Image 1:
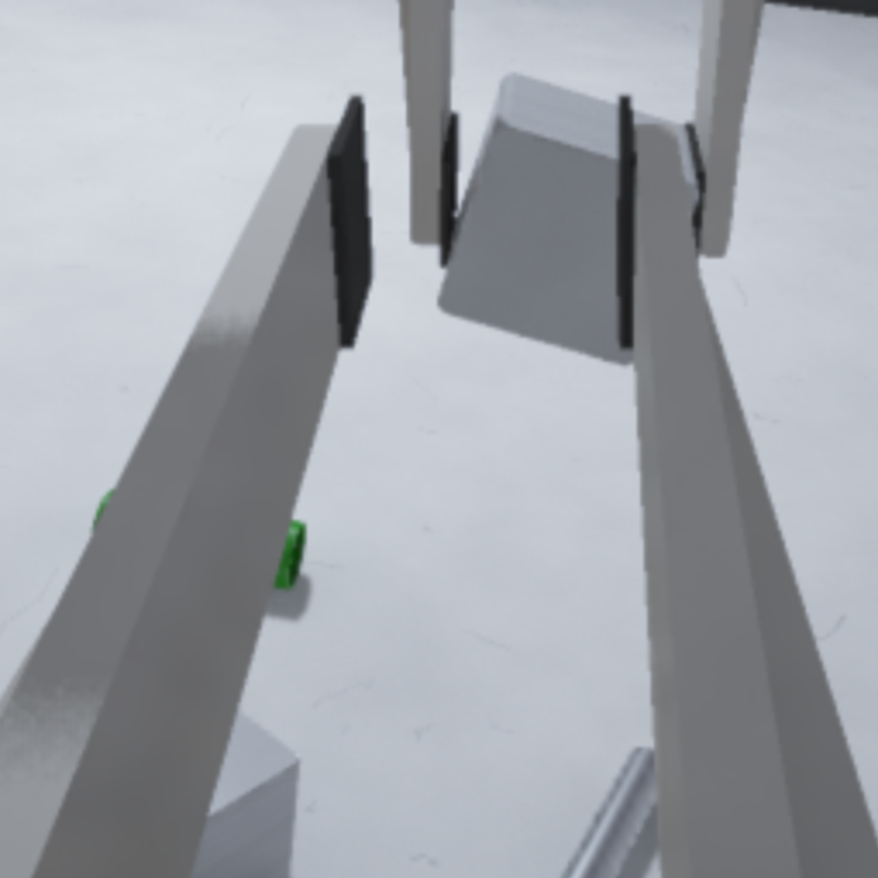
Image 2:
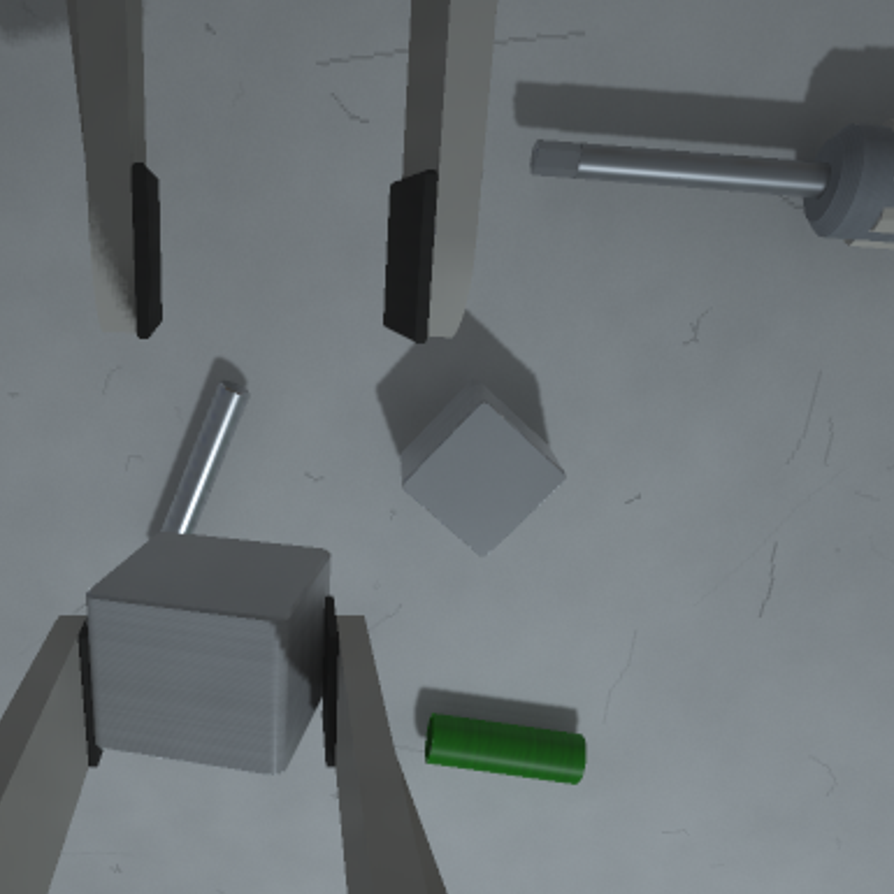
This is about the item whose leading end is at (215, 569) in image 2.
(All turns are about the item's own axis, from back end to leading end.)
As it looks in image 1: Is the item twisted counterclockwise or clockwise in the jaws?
clockwise
